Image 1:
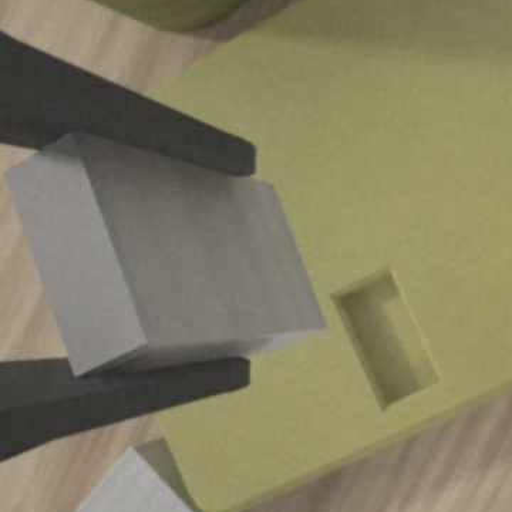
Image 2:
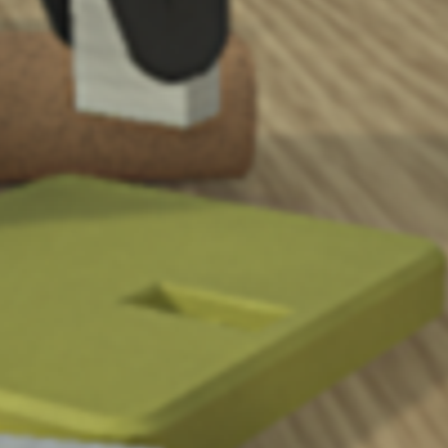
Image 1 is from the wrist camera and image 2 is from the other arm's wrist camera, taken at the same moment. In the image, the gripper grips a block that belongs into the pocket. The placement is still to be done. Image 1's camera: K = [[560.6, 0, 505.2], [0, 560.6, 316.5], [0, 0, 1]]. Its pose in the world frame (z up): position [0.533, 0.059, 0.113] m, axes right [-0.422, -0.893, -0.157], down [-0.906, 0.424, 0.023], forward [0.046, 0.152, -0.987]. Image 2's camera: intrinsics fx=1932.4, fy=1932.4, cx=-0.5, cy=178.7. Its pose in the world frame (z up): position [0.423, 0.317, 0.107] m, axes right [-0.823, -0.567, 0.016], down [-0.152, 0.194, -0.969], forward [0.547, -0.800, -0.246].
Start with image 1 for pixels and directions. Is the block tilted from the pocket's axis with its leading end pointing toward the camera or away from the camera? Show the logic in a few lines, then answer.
If it were straight, the block would be seen about 32° from end-on
It's seen about 36° from end-on
Its rear end leans 36 - 32 = 4° away from the camera, so its leading end points toward the camera
=> toward
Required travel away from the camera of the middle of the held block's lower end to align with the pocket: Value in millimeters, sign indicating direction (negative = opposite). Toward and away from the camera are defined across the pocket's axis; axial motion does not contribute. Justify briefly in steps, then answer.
Image 1: leading end at (274, 269), pocket at (386, 338)
Image 2: leading end at (147, 112), pocket at (206, 305)
Let g be the gap along the axis, d the offset away from image 1's camera, and s the offset downward in image 1
s ≈ -9.9 mm
In image 1 it looks 11.6 mm out along the axis: 0.36 g + 0.92 d + 0.14 s = 11.6
In image 2 it looks 26.0 mm out along the axis: 0.95 g - 0.19 d - 0.24 s = 26.0
Solving: g = 25.7 mm, d = 4.1 mm
=> -4.1
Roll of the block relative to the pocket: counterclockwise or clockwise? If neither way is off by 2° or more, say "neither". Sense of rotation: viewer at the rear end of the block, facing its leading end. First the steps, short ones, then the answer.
Across its leading end, its midline runs from (249, 203) to (299, 337)
Matched to the pocket, that would run from (246, 205) to (302, 335)
So it's rolled about 3° clockwise
=> clockwise
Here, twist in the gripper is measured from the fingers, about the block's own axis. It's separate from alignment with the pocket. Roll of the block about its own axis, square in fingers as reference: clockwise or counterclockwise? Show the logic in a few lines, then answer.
Across its leading end, its midline runs from (249, 203) to (299, 337)
Square in the fingers, that would run from (276, 196) to (272, 342)
So it's rolled about 25° counterclockwise
=> counterclockwise
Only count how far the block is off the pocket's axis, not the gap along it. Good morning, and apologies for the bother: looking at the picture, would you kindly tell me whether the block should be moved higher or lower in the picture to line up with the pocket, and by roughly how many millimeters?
Lower, by 9.9 mm
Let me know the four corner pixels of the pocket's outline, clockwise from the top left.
(335, 297), (388, 270), (439, 381), (385, 406)
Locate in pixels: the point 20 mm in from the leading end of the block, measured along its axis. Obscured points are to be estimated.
(123, 259)
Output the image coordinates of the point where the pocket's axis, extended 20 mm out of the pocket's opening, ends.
(329, 348)
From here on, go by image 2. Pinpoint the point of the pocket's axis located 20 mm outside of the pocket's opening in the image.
(212, 164)
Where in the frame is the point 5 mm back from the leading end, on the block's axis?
(146, 77)
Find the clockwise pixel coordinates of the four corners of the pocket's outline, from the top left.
(125, 301), (161, 283), (287, 310), (253, 329)
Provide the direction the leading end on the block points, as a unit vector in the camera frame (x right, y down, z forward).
[0.05, 0.95, 0.30]
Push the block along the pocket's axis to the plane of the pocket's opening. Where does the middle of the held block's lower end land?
(141, 290)
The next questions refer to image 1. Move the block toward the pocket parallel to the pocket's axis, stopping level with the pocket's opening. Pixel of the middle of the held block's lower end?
(362, 279)
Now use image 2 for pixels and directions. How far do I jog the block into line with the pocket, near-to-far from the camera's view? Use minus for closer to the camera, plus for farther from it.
-5.5 mm
